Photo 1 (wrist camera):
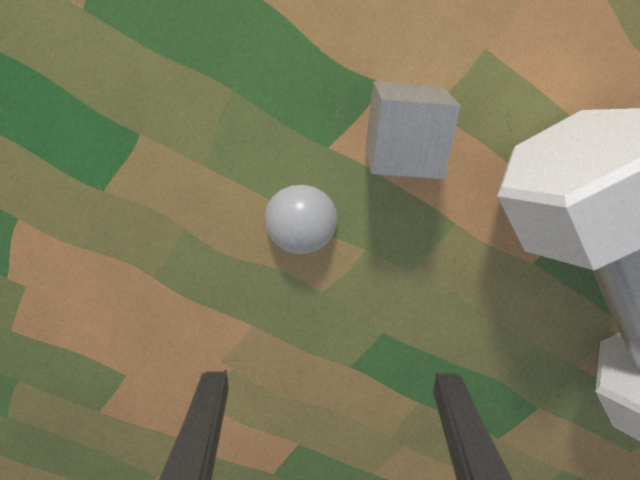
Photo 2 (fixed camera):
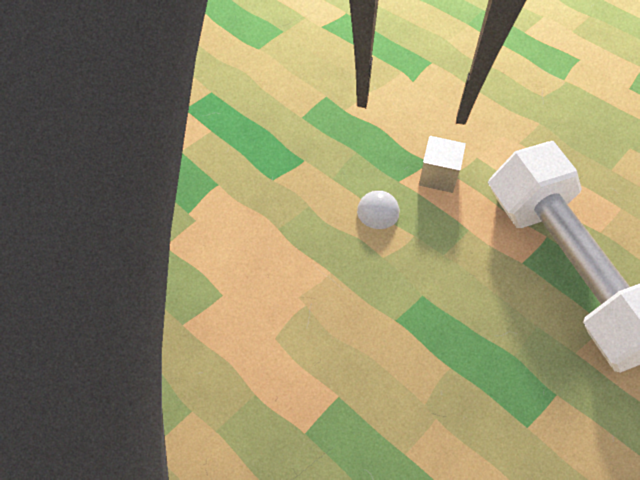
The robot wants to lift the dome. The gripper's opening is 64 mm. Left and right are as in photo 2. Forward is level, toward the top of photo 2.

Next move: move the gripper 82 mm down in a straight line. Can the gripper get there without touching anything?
Yes
